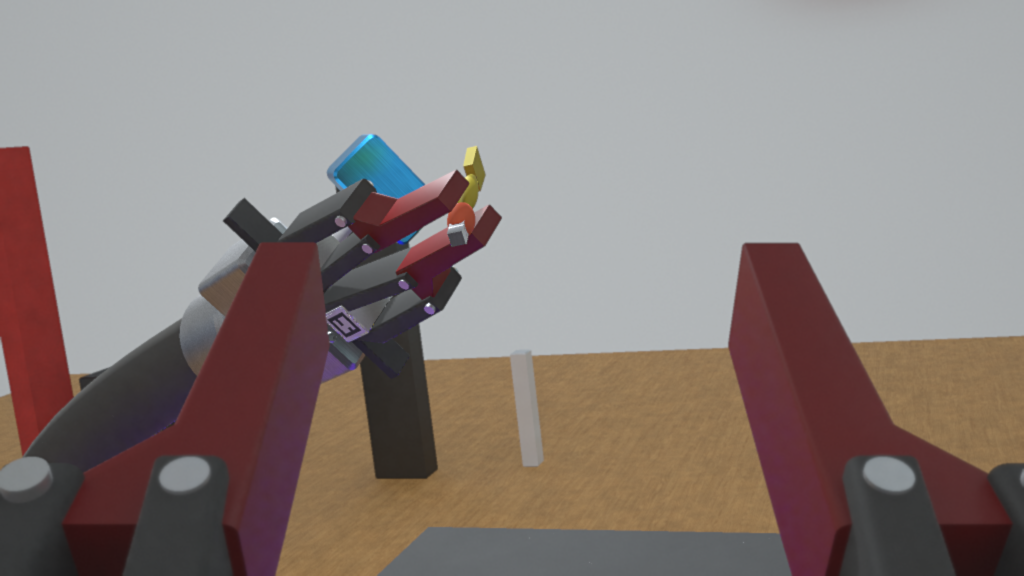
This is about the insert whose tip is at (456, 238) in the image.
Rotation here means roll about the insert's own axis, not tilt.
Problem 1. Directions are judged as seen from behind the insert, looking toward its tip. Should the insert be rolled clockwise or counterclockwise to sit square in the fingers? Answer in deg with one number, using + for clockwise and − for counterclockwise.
26
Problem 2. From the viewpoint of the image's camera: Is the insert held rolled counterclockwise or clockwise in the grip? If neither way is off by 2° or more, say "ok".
clockwise
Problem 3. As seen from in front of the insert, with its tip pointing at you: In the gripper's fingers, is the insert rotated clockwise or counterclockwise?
clockwise
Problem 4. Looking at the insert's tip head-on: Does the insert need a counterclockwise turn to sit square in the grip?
yes
